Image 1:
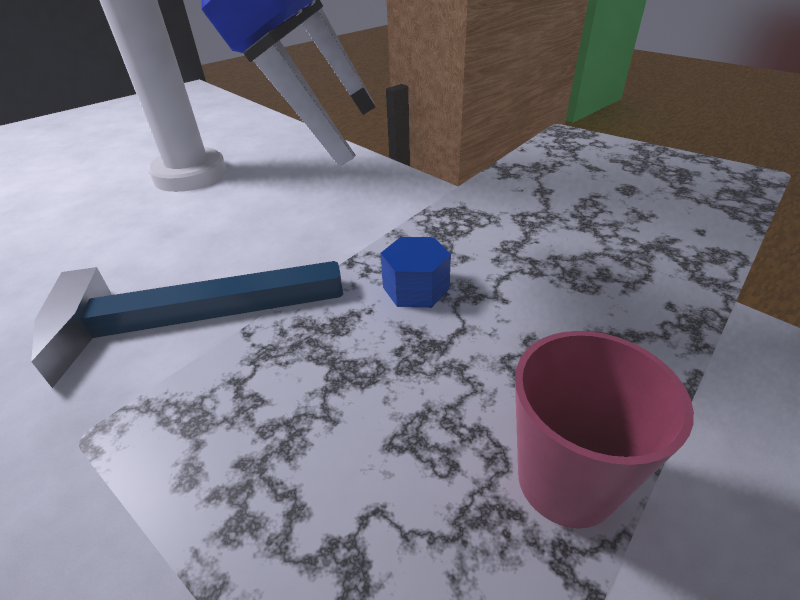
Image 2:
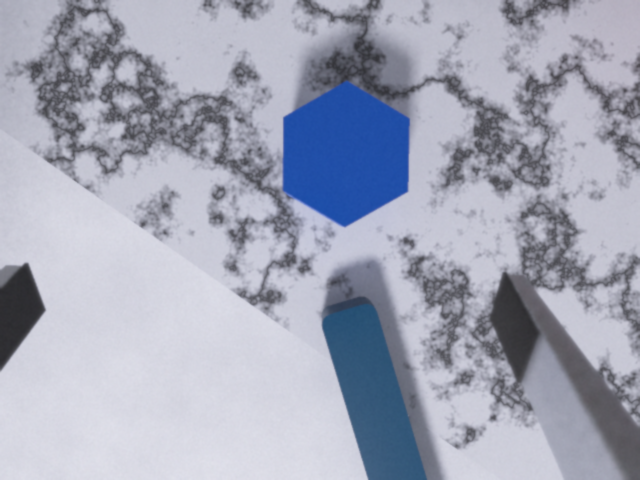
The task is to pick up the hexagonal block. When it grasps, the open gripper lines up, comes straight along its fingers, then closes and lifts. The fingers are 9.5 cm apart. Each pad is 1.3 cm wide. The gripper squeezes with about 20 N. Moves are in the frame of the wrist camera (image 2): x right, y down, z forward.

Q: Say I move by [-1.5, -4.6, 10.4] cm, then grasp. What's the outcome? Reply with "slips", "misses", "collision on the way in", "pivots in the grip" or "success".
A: collision on the way in

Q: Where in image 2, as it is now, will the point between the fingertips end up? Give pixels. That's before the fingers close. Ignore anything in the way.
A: [260, 157]

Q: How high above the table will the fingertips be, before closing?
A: 2.1 cm

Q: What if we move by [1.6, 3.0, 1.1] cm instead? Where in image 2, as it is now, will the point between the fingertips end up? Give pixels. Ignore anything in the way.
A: [341, 414]

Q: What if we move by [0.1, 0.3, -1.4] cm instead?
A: [266, 316]
